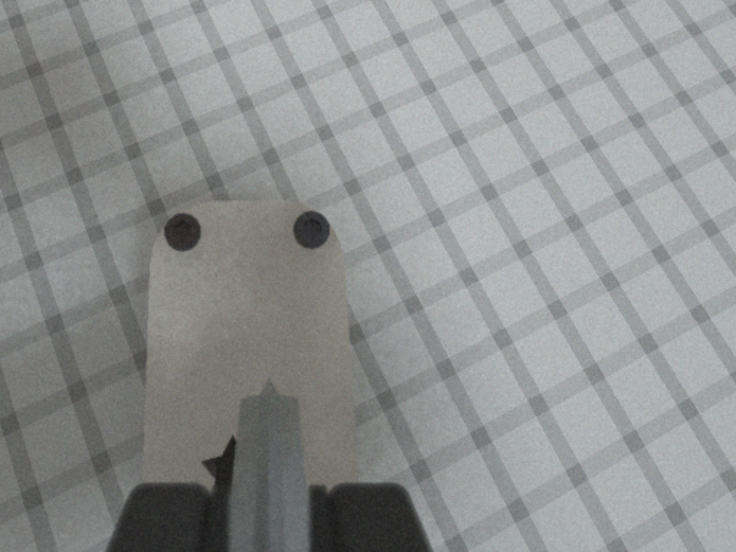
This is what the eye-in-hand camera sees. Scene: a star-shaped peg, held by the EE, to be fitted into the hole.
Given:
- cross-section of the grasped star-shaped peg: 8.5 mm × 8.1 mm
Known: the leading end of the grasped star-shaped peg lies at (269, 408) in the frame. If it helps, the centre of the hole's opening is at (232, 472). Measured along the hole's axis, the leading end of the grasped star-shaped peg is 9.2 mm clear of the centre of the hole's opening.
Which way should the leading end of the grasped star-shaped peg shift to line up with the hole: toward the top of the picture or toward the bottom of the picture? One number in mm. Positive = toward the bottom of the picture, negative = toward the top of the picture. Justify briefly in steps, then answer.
Tip at (269, 408), hole at (232, 472)
Gap along the axis ≈ 9.2 mm
Pushed straight in, it lands at (266, 408)
Its miss has a component of 63.7 px toward the top of the picture
Scale that way ≈ 7.15 px/mm
Offset = 63.7 / 7.15 = 8.9 mm
Answer: +8.9
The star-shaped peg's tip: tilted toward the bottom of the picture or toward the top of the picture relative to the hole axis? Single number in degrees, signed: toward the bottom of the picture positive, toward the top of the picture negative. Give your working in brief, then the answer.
Tip at (269, 408)
30 mm back along its center line: (269, 504)
If it were straight, that would be at (282, 408)
The difference has a component of 96.8 px toward the bottom of the picture
At about 9.97 px/mm, that's 96.8 / 9.97 = 9.7 mm
Its rear end leans asin(9.7 / 30) = 19° that way, so its tip points toward the top of the picture
Answer: -19
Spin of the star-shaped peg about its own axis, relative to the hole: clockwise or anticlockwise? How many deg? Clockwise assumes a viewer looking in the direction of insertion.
1° clockwise
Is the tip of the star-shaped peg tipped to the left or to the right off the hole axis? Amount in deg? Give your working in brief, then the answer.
Tip at (269, 408)
30 mm back along its center line: (269, 504)
If it were straight, that would be at (282, 408)
The difference has a component of 12.7 px to the left
At about 8.82 px/mm, that's 12.7 / 8.82 = 1.4 mm
Its rear end leans asin(1.4 / 30) = 3° that way, so its tip points to the right
Answer: 3° right
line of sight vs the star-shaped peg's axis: 19°
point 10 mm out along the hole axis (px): (233, 477)
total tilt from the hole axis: 19°
